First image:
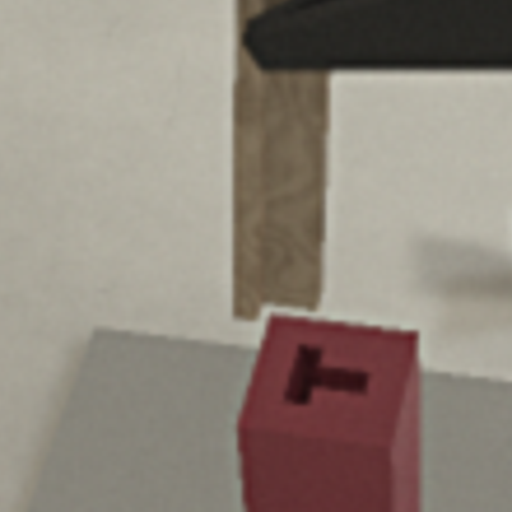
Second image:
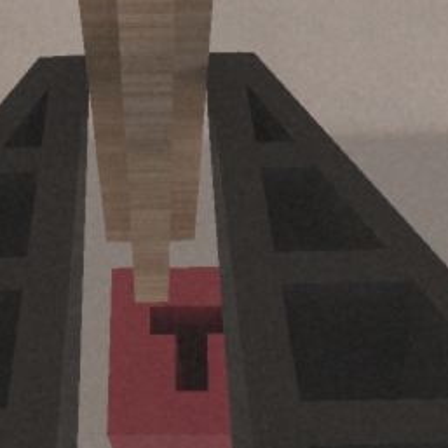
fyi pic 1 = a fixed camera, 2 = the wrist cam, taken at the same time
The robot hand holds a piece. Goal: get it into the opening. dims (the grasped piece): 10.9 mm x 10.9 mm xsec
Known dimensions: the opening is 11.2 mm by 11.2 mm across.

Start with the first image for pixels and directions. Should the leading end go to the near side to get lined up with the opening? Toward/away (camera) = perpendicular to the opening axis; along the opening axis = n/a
No

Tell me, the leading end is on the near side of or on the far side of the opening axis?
Near side

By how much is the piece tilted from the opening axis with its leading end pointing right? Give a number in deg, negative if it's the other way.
-4

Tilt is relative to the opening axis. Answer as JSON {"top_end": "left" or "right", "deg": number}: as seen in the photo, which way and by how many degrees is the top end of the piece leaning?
{"top_end": "right", "deg": 4}

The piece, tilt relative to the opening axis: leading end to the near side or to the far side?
Near side

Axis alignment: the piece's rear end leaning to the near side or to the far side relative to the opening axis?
Far side

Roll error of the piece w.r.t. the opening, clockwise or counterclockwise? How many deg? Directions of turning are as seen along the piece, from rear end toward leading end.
Counterclockwise, 2 deg
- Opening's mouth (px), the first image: [329, 378]
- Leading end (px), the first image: [280, 299]
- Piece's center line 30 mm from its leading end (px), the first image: [284, 127]
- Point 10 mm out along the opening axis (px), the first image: [326, 330]
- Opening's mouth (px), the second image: [191, 347]
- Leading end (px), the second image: [150, 258]
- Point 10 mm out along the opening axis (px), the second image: [188, 325]
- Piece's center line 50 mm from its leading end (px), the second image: [147, 93]
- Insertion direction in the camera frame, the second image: [0.07, 0.56, 0.83]
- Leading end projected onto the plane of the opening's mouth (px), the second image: [160, 309]
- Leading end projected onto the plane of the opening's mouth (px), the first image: [286, 395]

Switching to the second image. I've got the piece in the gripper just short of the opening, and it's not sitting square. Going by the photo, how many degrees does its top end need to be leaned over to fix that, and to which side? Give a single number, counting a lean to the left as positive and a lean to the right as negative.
3°

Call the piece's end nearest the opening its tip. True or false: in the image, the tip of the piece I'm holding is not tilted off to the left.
False
